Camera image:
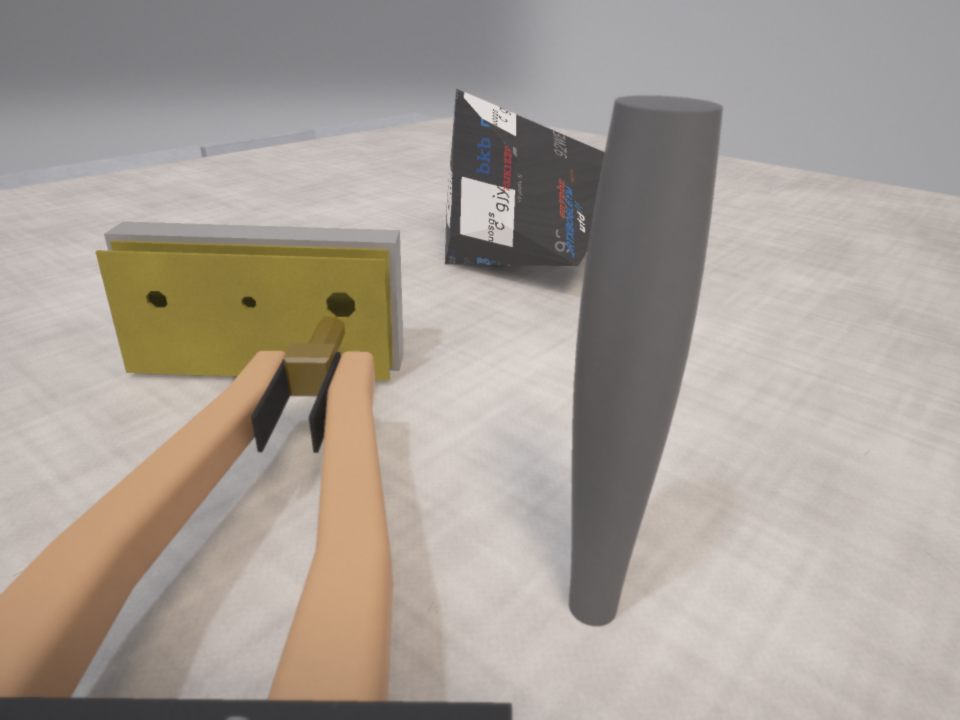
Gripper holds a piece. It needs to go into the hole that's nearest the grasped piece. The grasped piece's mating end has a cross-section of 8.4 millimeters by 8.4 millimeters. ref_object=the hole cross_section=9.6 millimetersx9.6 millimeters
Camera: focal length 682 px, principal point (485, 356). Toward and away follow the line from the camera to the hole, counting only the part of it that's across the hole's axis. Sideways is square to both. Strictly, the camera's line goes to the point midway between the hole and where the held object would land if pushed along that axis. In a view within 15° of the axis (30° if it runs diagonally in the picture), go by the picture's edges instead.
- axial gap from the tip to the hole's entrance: 12 mm
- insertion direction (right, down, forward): [0.01, -0.48, 0.88]
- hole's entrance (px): (340, 305)
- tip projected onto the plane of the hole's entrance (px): (339, 312)
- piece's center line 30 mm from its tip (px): (310, 375)
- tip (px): (331, 328)
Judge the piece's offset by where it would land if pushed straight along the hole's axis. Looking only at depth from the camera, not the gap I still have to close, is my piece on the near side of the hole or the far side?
It's on the far side.
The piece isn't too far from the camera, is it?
Yes, it is.
